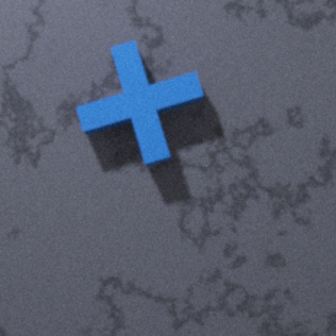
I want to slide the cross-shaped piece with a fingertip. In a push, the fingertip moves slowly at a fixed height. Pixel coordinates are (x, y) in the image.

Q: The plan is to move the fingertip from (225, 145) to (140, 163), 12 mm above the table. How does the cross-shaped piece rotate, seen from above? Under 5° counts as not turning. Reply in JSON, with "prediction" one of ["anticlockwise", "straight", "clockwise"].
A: {"prediction": "clockwise"}
